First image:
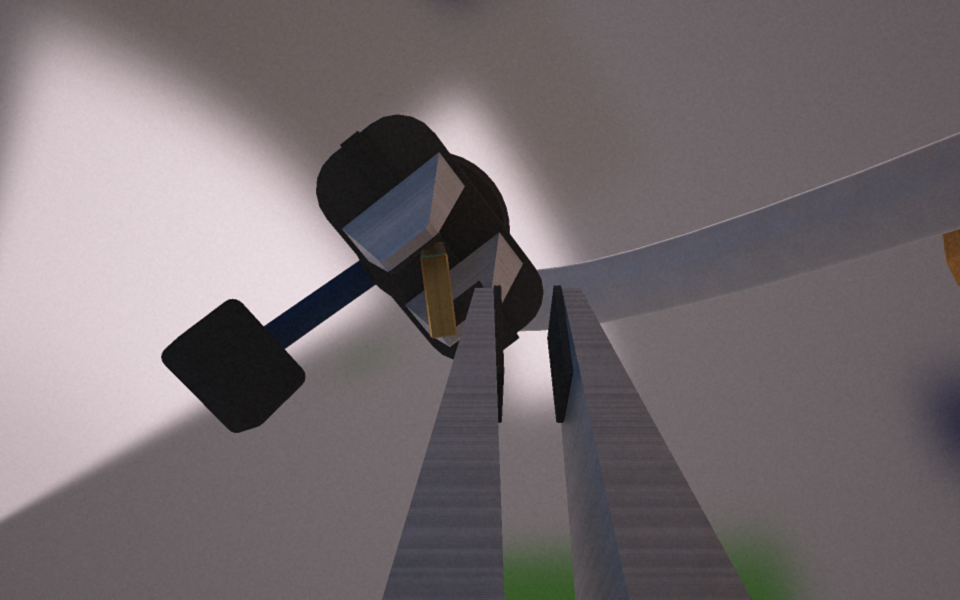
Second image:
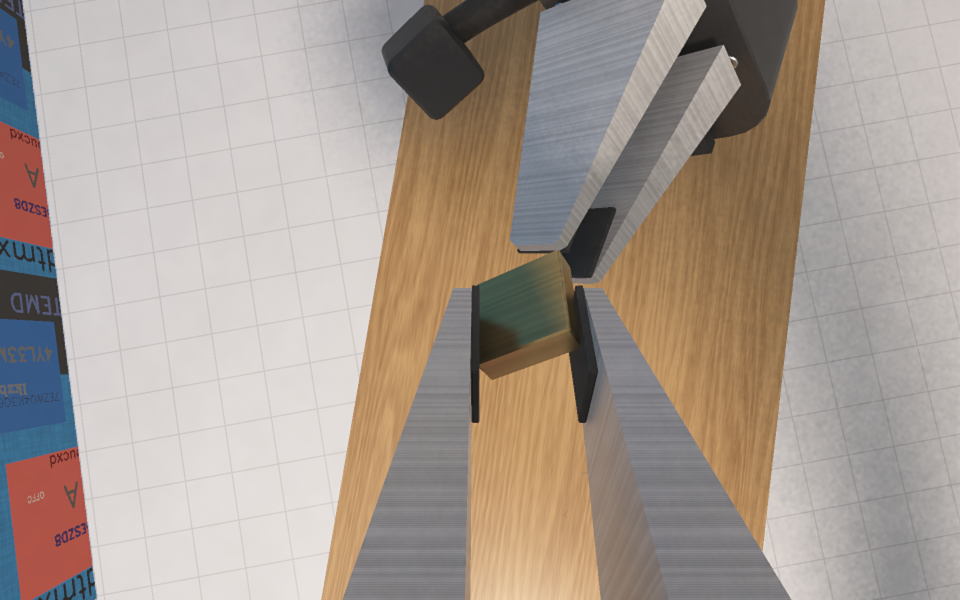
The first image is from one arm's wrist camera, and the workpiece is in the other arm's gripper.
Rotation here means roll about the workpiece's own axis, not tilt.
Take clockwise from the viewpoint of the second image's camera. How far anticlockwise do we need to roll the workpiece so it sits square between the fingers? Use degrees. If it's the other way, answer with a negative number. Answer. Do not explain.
-31
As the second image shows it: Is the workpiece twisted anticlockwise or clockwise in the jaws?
Anticlockwise
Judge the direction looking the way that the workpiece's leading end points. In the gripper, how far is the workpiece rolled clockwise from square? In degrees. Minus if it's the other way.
-31
